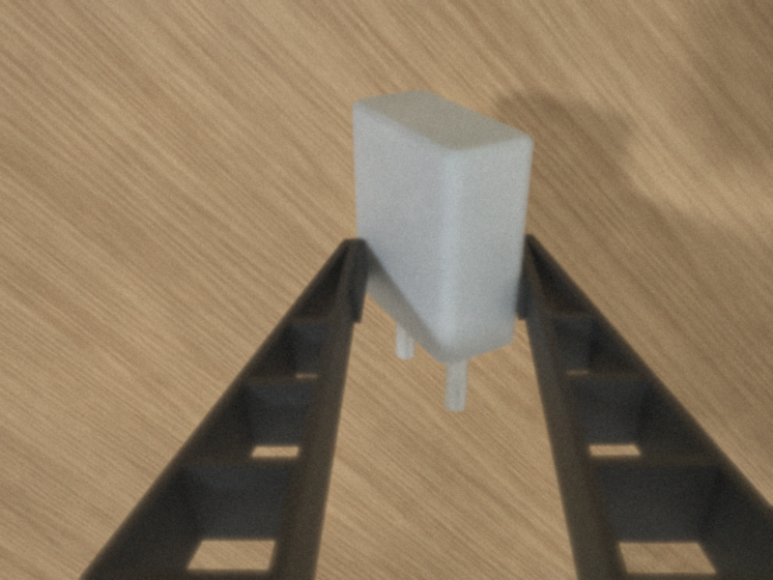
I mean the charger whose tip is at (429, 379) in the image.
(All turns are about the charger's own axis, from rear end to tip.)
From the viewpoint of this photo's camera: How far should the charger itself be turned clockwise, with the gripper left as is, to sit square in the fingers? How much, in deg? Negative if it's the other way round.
31

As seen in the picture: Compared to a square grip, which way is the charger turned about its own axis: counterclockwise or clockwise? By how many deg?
Counterclockwise, 31 deg

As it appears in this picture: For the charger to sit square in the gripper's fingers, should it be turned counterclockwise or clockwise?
Clockwise

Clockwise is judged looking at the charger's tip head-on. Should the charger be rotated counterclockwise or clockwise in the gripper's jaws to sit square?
Counterclockwise
